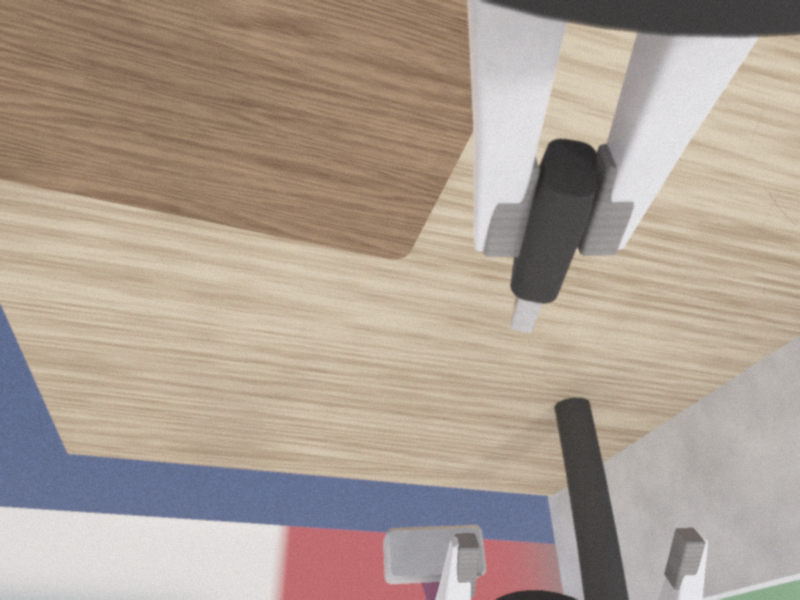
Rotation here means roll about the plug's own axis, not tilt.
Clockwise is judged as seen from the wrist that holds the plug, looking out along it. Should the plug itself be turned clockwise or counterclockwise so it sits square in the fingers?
counterclockwise

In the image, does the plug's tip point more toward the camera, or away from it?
away

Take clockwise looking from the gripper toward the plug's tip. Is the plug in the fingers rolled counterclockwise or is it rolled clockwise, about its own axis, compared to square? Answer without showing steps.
clockwise
